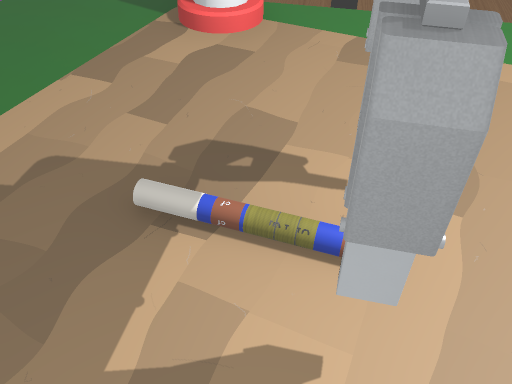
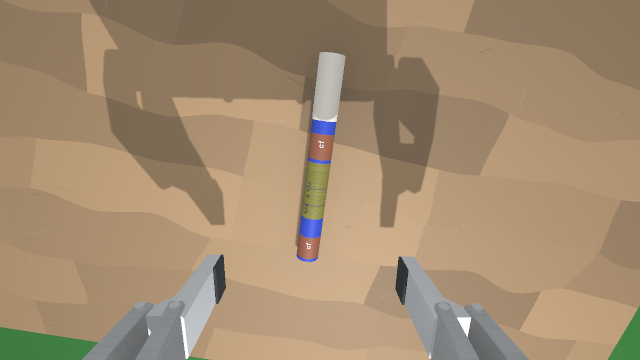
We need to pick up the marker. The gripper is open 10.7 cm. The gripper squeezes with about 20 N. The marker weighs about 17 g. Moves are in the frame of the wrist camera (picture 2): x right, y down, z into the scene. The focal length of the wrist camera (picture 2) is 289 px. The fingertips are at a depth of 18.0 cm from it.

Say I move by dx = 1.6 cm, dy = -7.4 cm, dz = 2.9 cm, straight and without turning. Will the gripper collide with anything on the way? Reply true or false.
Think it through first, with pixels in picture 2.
Path of the gripper's tip: (311, 272) to (334, 156)
Height above the table: 4.2 cm to -0.5 cm
After 7.2 cm, a finger hits the table at (410, 153).
Answer: true

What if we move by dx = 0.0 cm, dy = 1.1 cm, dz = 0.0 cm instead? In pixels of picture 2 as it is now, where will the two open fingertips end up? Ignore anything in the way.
(224, 289) and (396, 290)

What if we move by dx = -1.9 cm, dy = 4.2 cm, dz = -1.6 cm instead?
(181, 353) and (370, 354)

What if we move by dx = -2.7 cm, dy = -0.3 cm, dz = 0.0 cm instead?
(180, 267) and (353, 268)

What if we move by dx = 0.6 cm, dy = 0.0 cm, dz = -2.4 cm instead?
(220, 285) and (418, 286)

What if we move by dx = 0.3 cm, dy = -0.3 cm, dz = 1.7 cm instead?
(236, 258) and (393, 260)

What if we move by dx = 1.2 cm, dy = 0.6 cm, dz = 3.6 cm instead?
(256, 264) and (399, 265)
